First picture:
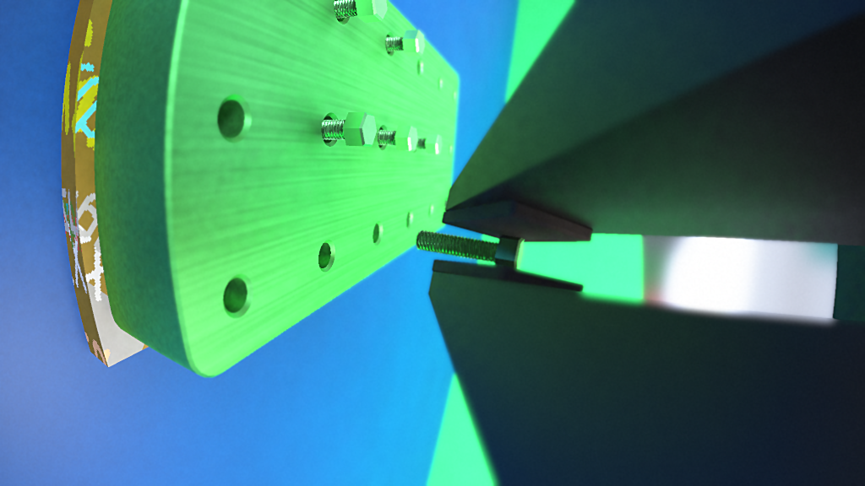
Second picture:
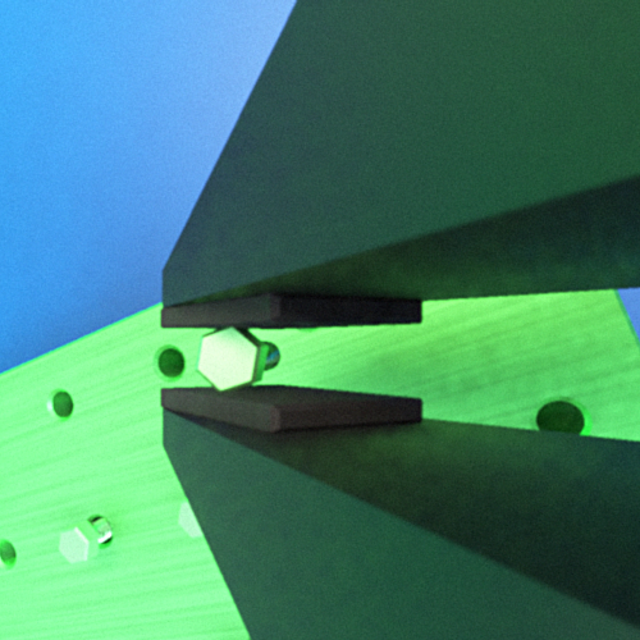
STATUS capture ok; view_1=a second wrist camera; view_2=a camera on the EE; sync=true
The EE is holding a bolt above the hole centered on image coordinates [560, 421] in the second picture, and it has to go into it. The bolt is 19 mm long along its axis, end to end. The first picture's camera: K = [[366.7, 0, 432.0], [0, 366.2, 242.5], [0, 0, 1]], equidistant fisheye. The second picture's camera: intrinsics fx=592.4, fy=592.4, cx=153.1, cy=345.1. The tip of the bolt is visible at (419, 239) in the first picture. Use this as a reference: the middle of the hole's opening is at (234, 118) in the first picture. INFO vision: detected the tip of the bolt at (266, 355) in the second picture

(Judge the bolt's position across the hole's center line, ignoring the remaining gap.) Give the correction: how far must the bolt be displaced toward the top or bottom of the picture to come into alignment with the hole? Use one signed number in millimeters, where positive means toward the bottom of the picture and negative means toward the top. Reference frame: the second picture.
+8.6 mm
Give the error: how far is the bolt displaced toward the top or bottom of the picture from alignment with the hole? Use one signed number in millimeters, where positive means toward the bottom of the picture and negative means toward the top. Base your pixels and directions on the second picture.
-8.6 mm
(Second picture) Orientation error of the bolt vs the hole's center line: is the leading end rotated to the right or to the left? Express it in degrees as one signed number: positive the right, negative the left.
-7
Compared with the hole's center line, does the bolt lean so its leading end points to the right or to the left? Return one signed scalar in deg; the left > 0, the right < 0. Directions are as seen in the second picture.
7
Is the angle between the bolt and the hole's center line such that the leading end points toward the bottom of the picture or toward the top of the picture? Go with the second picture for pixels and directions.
Down
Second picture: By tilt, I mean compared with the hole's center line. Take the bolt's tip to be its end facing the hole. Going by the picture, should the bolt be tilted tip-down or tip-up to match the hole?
tip-up
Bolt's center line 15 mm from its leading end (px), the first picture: (497, 252)
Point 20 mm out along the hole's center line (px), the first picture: (364, 111)
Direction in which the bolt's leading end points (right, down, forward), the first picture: [-0.92, -0.16, 0.36]
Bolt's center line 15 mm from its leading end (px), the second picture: (237, 357)
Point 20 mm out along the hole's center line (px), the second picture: (583, 453)
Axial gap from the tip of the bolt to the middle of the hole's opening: 18.8 mm
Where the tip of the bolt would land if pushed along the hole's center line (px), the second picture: (304, 348)
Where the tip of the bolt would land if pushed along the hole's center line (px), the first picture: (333, 228)
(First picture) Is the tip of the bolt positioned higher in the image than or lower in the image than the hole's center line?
Lower
